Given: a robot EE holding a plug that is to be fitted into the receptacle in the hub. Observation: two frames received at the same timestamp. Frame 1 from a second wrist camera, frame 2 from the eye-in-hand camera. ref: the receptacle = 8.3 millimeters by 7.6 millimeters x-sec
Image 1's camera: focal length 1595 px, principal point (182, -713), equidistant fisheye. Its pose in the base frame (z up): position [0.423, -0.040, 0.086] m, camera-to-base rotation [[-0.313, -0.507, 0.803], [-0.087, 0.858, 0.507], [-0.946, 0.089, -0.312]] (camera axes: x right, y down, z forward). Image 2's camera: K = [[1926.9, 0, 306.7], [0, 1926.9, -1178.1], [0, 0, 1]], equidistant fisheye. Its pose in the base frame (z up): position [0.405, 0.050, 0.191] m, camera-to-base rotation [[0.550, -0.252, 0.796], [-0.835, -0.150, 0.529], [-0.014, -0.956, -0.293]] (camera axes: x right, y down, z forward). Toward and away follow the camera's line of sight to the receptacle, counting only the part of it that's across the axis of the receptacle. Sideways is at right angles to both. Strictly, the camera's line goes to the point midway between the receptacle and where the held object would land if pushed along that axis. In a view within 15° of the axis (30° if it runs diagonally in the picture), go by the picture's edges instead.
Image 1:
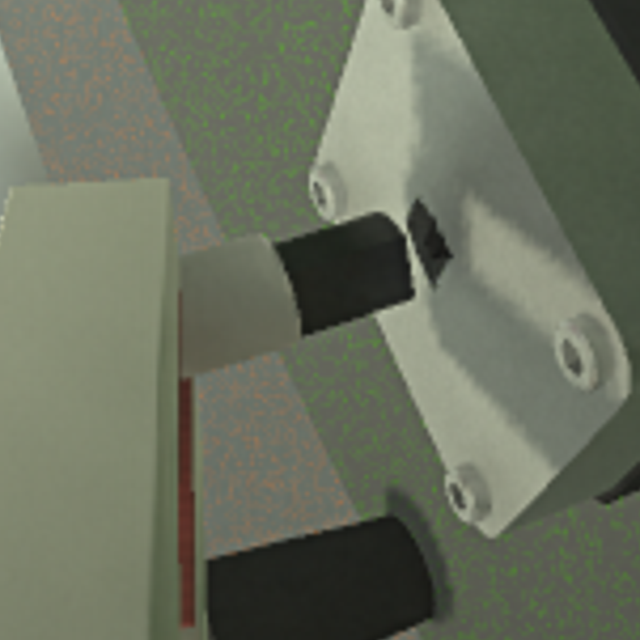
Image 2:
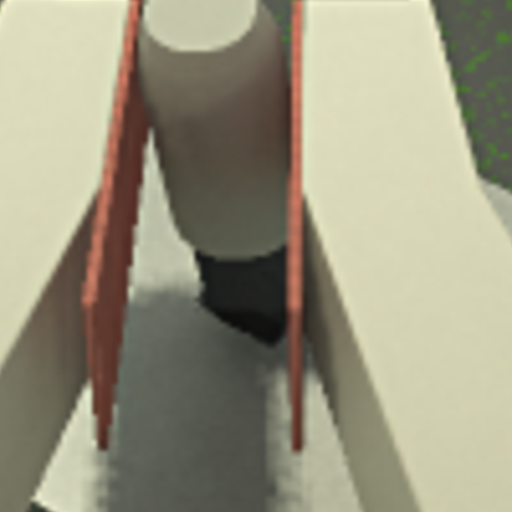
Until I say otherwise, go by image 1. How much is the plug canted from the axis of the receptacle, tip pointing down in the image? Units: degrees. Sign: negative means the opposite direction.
-2

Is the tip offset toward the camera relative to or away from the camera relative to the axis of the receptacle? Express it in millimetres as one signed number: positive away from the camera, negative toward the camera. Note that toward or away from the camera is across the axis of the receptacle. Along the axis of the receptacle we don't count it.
0.0

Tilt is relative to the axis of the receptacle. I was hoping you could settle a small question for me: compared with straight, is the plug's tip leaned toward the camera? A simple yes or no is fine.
Yes

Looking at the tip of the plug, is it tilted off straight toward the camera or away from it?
Toward

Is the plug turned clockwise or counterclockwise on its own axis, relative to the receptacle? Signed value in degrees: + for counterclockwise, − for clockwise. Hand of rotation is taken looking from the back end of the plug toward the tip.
33
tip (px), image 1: (397, 249)
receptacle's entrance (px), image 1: (426, 240)
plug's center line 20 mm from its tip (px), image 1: (200, 312)
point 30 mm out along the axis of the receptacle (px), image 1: (130, 323)
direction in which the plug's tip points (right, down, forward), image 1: [0.95, -0.17, 0.27]
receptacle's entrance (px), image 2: (256, 294)
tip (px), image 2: (256, 277)
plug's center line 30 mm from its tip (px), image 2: (214, 81)
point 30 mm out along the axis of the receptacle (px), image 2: (244, 117)
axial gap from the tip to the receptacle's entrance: 3.2 mm
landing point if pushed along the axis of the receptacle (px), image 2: (257, 294)
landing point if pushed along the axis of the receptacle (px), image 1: (426, 239)

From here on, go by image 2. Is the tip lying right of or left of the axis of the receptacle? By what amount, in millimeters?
0.0 mm
